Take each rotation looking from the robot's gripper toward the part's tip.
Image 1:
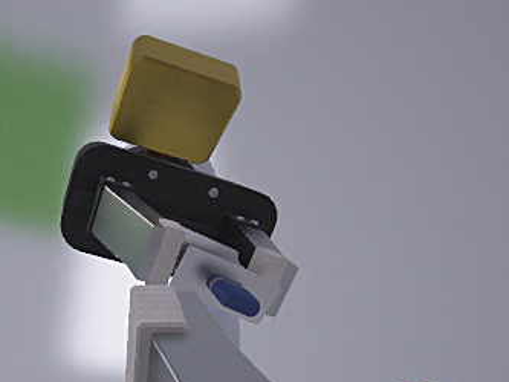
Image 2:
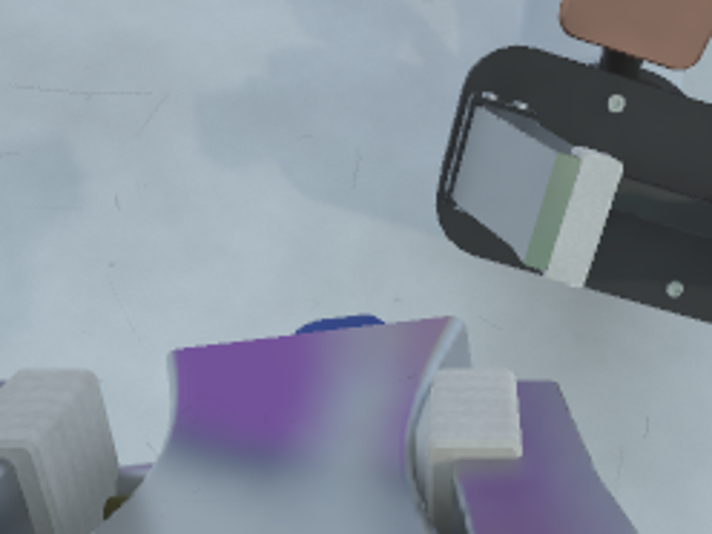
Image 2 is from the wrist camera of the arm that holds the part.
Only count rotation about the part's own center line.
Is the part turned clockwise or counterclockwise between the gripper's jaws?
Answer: counterclockwise

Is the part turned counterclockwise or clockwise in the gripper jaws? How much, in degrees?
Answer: 7° counterclockwise

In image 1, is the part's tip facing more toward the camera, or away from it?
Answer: toward
